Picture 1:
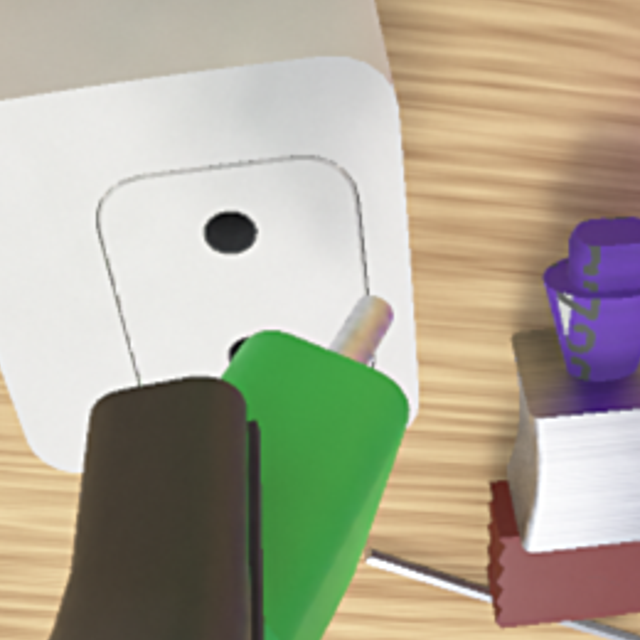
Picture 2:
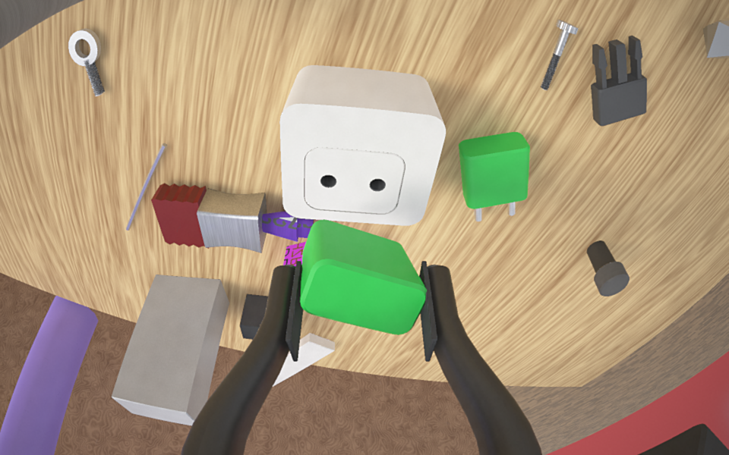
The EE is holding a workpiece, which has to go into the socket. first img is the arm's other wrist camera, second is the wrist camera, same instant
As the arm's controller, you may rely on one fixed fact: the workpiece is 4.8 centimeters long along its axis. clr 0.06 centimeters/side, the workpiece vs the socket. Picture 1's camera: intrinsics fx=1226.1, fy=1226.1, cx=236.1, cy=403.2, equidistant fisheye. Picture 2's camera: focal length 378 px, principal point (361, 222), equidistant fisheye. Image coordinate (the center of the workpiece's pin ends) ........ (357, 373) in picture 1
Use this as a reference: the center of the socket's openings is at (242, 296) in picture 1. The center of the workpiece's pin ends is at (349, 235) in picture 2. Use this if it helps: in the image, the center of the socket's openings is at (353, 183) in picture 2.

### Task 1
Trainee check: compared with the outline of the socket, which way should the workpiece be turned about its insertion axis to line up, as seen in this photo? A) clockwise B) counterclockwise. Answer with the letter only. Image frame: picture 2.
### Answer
B
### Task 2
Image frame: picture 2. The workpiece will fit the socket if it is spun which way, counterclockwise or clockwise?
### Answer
counterclockwise
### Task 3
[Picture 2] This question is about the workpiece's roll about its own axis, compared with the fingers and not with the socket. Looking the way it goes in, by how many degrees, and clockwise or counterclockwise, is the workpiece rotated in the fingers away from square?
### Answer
It's rotated 21.0° clockwise away from square.
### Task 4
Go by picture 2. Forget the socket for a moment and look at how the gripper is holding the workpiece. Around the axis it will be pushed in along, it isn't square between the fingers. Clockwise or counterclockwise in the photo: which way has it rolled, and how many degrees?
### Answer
clockwise, 21.0 degrees
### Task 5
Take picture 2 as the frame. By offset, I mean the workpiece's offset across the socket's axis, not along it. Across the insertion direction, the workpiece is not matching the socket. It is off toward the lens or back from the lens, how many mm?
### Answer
Back from the lens, 13 mm.
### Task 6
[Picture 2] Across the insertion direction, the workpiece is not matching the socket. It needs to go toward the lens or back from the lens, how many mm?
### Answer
Toward the lens, 13 mm.
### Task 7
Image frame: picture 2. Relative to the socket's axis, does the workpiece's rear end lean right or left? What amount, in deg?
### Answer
6.0° right
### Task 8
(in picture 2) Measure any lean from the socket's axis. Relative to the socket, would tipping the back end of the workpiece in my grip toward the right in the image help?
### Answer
No
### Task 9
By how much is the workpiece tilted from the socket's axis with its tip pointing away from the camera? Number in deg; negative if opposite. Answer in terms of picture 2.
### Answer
23.8
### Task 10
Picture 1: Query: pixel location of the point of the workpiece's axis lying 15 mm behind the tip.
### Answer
(306, 461)
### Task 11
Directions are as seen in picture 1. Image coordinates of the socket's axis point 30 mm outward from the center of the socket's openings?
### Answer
(243, 478)
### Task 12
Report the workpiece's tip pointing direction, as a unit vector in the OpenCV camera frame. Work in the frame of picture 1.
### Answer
[0.41, -0.61, 0.68]
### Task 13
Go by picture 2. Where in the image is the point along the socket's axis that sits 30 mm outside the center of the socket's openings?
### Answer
(351, 238)
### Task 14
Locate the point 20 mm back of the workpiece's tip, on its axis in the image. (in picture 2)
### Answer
(355, 258)
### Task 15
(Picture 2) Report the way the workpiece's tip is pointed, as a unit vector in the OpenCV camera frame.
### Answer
[-0.12, -0.34, 0.93]
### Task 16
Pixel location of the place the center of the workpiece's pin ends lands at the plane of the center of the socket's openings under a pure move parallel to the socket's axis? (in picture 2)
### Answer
(350, 208)
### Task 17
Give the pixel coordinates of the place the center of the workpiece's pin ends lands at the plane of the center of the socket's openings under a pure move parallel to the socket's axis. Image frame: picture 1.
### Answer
(347, 284)
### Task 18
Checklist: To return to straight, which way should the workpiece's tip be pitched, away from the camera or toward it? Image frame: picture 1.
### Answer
The tip should be pitched 3.4° toward the camera.
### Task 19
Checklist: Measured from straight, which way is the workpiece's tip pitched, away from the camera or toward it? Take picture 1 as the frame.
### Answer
The tip is pitched 3.4° away from the camera.
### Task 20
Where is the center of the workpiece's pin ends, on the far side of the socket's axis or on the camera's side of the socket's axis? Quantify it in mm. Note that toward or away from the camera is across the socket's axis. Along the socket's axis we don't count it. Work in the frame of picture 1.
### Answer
1 mm to the camera's side
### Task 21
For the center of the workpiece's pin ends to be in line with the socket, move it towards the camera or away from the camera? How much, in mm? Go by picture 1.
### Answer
1 mm away
